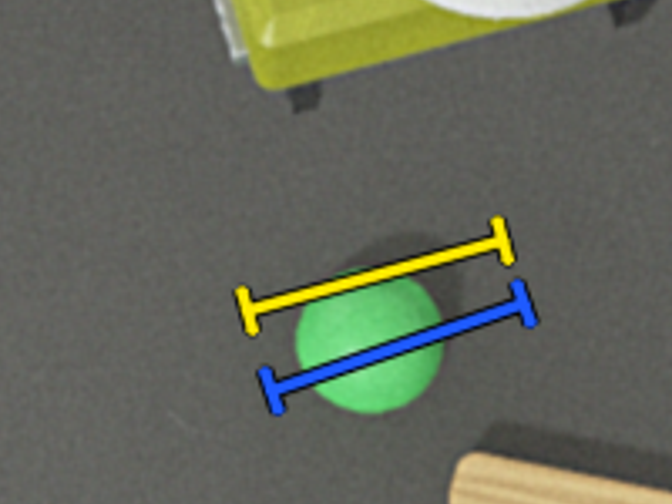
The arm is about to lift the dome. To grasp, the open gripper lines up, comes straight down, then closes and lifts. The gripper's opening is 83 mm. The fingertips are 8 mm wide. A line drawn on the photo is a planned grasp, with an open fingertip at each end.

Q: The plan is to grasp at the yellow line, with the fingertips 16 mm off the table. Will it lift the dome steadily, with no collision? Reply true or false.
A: false
